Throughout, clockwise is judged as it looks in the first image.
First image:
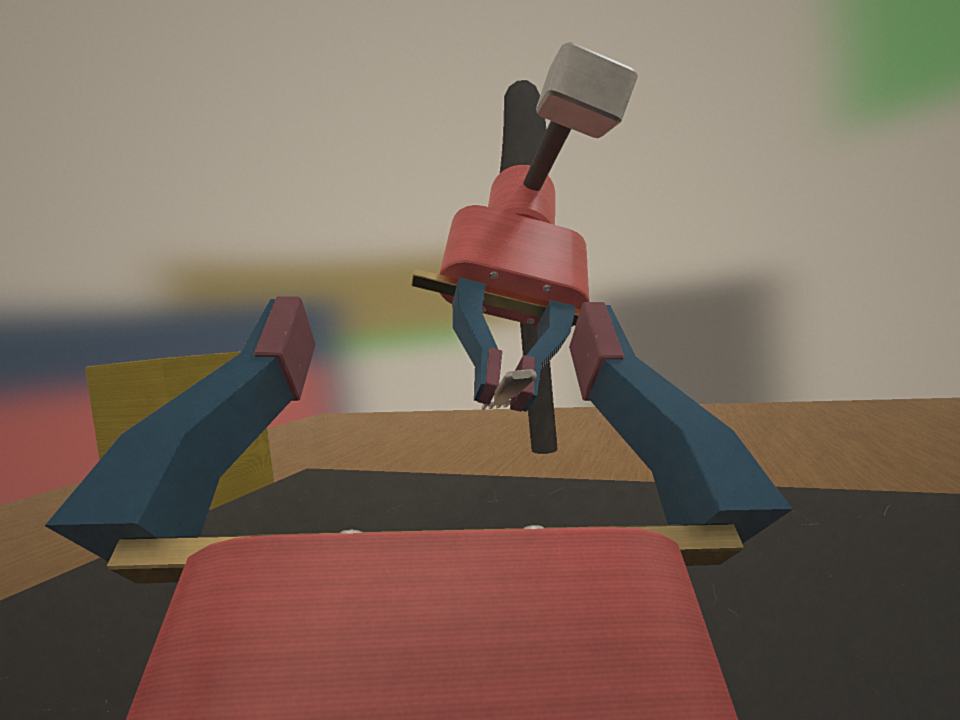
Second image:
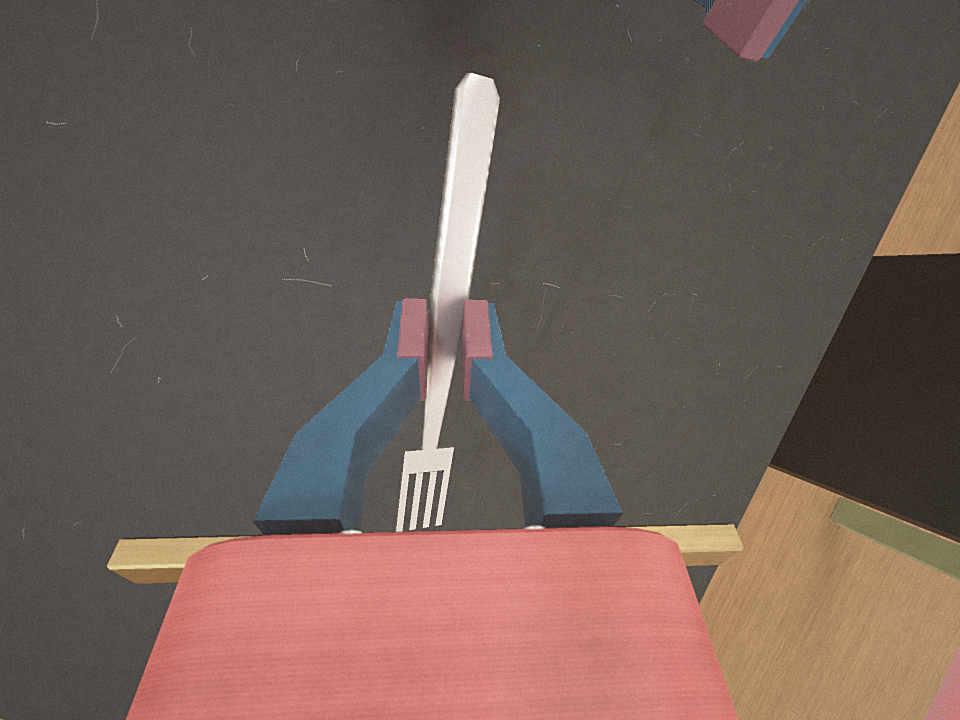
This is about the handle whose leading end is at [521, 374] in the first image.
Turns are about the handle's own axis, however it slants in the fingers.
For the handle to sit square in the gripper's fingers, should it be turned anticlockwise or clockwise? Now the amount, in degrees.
Clockwise, 18°
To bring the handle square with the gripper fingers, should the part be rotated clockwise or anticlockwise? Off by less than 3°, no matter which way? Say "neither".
Clockwise
